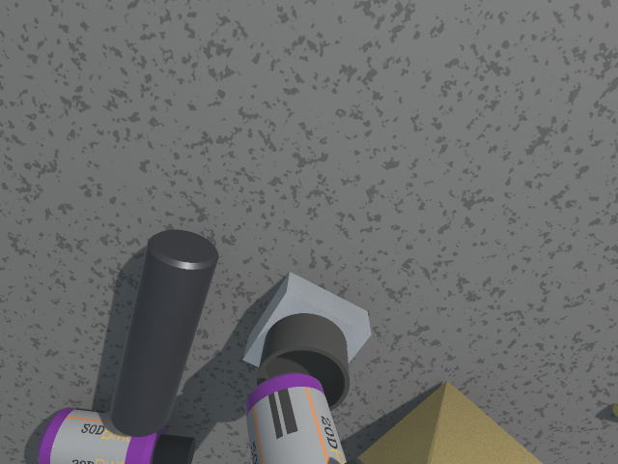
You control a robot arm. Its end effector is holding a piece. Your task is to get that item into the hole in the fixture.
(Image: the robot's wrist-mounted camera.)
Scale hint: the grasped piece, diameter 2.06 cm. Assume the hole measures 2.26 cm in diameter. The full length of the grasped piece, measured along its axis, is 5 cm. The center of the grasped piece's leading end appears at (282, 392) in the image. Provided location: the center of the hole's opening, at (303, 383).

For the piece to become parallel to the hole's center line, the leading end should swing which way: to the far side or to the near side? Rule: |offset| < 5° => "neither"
Far side

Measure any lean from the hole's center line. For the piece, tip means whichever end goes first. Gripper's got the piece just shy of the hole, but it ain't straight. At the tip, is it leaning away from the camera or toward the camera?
Toward

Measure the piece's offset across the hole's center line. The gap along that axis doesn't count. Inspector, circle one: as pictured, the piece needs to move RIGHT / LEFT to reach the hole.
Right

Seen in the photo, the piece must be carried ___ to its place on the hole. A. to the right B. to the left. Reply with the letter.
A

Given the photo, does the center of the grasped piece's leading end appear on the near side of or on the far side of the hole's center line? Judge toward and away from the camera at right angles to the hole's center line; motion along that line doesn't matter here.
Far side

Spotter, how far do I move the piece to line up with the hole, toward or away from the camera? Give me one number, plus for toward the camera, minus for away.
+0.8 mm

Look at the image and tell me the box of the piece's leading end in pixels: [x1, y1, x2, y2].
[251, 372, 313, 411]

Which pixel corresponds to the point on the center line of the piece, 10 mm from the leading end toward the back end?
(291, 428)

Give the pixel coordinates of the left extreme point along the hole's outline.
(261, 379)

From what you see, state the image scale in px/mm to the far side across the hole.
2.8

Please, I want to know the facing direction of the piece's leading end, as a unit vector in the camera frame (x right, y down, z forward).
[-0.26, -0.56, 0.79]

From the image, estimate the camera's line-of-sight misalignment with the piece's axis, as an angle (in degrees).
58

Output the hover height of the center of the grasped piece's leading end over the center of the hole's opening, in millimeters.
3.1

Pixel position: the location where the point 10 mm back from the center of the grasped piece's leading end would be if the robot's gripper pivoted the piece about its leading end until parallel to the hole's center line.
(278, 424)

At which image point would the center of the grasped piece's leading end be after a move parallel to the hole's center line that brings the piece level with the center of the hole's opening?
(284, 383)
